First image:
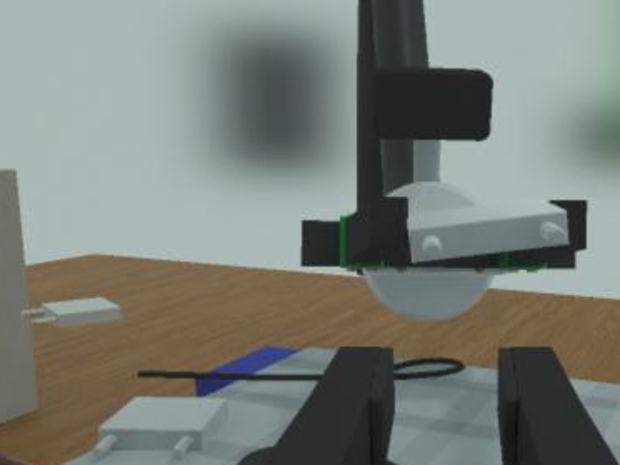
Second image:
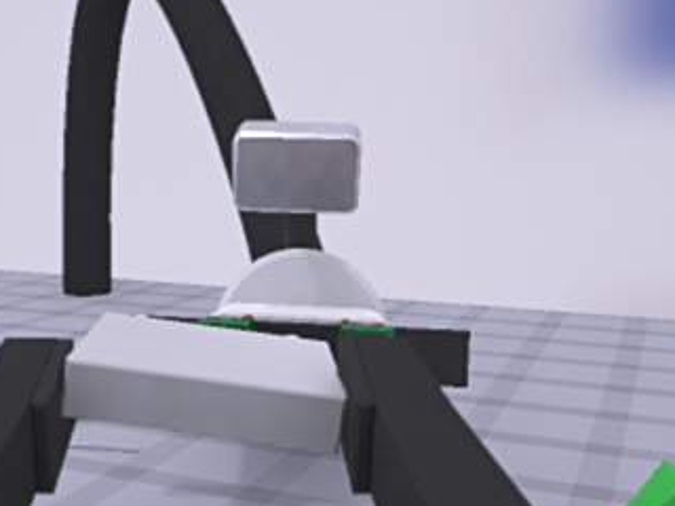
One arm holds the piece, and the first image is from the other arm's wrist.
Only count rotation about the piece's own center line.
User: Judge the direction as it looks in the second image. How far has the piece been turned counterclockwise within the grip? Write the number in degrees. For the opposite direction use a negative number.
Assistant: -8
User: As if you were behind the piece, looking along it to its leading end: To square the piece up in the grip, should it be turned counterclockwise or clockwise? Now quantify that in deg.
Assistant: 8° counterclockwise
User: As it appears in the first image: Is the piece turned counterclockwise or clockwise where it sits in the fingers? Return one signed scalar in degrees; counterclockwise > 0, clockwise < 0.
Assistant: 8
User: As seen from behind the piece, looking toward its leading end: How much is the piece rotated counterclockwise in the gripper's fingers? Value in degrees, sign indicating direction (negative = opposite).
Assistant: -8
